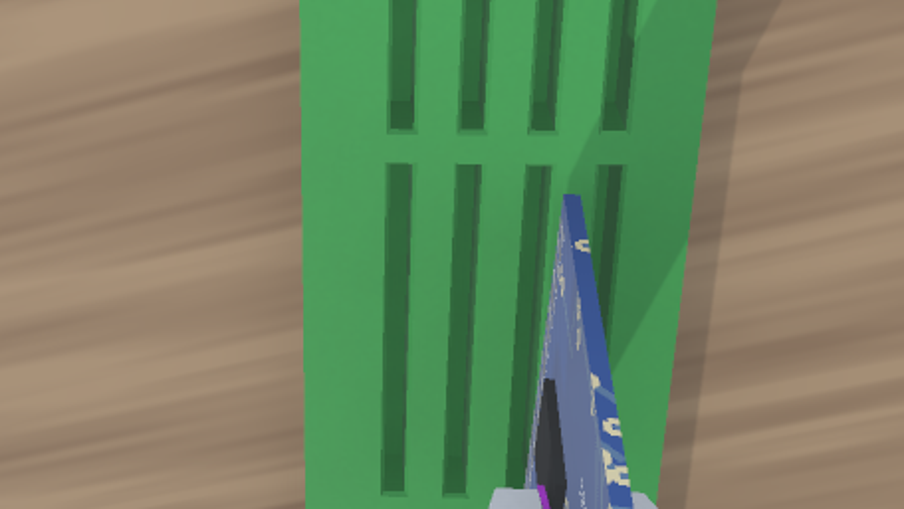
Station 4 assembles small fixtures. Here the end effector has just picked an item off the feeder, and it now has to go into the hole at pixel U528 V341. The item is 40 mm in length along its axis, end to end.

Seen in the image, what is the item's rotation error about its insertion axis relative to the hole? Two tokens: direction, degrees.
clockwise 2.6
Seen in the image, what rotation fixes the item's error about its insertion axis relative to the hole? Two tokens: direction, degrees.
anticlockwise 2.6
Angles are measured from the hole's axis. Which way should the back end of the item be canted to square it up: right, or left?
It should be canted right.
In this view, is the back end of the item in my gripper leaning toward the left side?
Yes
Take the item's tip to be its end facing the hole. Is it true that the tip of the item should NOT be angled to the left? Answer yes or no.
no
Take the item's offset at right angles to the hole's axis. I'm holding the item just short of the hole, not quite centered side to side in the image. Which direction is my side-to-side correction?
Leftward.
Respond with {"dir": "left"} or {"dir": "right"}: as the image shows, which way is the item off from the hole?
{"dir": "right"}
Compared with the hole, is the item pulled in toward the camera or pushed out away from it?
Pushed out
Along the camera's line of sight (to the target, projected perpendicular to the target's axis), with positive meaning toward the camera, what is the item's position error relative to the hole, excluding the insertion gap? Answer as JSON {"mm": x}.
{"mm": -2.6}
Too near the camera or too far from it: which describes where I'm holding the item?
Too far from it.
